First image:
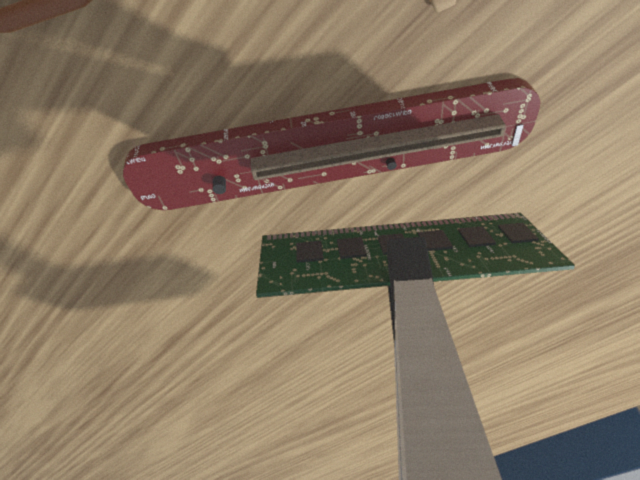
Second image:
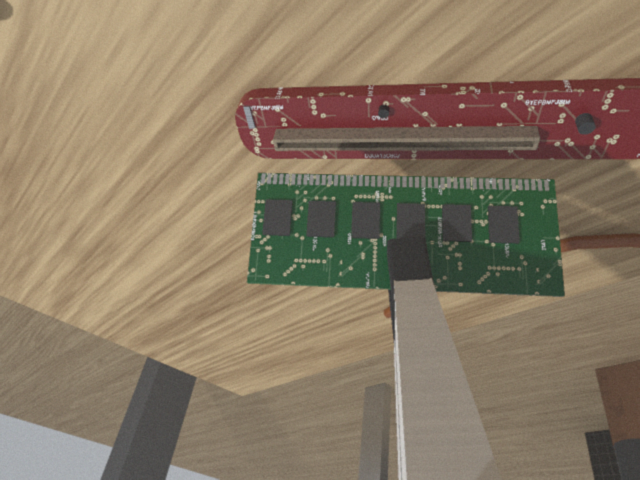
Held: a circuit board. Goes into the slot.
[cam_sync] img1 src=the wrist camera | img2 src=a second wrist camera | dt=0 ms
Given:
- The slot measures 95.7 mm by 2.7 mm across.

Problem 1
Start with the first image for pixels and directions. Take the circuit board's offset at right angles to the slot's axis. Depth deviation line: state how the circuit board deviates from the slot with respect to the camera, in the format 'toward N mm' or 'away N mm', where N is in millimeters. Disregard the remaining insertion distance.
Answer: away 9.9 mm

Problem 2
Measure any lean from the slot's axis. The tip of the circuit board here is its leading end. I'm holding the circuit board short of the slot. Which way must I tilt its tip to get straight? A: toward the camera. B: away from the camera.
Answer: A

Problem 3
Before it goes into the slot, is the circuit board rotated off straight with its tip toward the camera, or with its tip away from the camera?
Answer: It's rotated with its tip away from the camera.

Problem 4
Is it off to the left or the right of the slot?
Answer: left

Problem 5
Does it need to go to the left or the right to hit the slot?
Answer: right

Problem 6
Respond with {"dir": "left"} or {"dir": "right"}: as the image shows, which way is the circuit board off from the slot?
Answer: {"dir": "left"}

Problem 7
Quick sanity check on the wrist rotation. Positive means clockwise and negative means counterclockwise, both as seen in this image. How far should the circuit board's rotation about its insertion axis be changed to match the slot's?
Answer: -5°

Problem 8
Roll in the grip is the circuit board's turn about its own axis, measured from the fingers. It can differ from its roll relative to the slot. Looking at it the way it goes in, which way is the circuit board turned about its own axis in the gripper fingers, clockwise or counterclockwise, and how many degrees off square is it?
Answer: 4° clockwise

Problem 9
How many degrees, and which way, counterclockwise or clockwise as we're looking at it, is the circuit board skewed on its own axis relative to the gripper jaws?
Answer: 4 degrees clockwise

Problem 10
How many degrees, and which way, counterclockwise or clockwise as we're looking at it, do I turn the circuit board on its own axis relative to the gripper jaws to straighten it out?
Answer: 4 degrees counterclockwise
